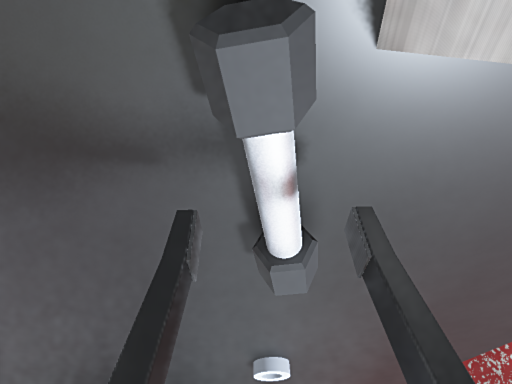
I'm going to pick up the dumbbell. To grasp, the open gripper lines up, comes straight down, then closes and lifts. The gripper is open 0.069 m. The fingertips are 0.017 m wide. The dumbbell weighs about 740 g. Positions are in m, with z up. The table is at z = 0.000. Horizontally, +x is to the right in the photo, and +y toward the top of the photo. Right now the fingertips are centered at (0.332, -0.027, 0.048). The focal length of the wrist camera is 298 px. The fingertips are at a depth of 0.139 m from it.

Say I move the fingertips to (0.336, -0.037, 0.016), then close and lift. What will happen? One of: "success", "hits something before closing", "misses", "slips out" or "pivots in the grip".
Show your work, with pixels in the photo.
Open fingertips: (217, 188) and (338, 186)
Their height above the table: 0.016 m
Way in: clear.
The fingers overlap it by 0.016 m from their tips.
Width at the pads: 0.026 m
Once gripped, the pads press on it about 10° from head-on.
Weight: about 740 g
Center of mass: (276, 191), 0.000 m horizontally from the middle of where it's gripped
The pads can hold that.
Answer: success

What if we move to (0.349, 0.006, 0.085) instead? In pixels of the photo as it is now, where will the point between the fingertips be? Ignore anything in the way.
(345, 247)

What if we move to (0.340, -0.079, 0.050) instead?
(285, 278)

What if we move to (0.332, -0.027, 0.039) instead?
(273, 206)

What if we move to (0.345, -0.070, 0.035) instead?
(292, 249)
